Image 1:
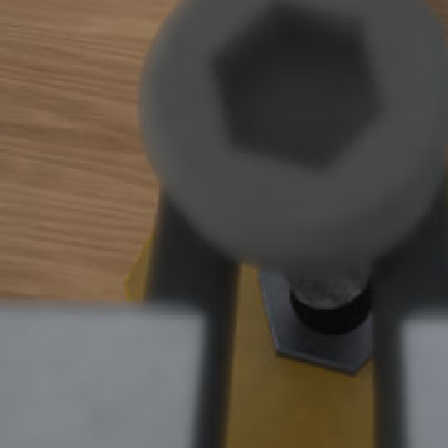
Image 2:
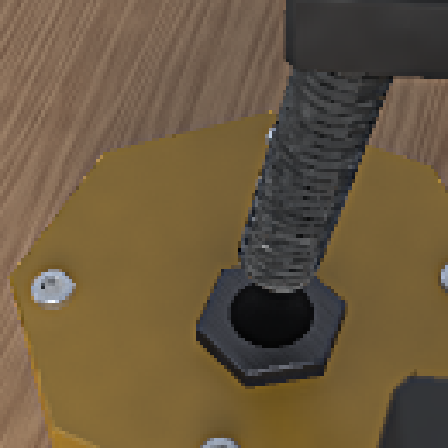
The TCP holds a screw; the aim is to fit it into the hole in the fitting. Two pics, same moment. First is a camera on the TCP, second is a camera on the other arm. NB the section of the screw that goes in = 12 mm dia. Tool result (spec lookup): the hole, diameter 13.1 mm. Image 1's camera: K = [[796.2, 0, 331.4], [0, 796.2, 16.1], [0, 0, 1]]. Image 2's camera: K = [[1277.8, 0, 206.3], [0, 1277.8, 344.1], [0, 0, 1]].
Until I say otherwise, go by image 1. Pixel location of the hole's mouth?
x=332, y=290
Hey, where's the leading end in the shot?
x=326, y=263
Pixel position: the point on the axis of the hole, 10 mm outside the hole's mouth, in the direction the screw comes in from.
x=335, y=268
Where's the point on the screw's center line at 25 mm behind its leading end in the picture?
x=321, y=229
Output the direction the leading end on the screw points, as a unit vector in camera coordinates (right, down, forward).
[0.02, 0.43, 0.90]
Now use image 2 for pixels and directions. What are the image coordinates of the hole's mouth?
x=271, y=313
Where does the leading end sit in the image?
x=277, y=260
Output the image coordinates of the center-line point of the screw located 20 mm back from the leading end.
x=307, y=172
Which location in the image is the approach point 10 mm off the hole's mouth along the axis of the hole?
x=272, y=272
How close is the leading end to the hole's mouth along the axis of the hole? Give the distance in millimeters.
15 mm
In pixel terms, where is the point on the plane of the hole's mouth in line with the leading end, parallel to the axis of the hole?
x=276, y=320
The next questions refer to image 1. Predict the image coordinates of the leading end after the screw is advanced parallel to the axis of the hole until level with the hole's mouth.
x=323, y=295
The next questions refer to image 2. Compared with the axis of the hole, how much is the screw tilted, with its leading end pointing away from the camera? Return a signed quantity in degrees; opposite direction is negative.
4
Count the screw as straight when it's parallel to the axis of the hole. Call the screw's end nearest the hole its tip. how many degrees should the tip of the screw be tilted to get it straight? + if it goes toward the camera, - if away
+4°
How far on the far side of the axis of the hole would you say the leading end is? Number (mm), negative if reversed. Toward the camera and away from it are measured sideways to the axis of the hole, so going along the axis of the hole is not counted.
-1
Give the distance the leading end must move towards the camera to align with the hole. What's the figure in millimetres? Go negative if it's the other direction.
-1
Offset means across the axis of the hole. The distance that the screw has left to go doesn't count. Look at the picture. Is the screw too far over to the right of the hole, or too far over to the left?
right
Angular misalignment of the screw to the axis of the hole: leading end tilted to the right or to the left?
Left
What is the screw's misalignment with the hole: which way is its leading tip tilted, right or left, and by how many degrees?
Left, 10 degrees
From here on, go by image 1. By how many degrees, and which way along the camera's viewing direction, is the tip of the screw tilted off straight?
11° away from the camera
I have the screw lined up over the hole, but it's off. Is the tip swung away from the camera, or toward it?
Away from the camera.
